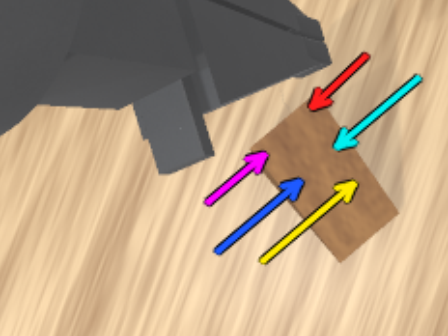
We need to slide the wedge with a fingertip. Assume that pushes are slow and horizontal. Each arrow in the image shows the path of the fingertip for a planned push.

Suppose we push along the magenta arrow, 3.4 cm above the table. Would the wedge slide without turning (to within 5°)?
No.
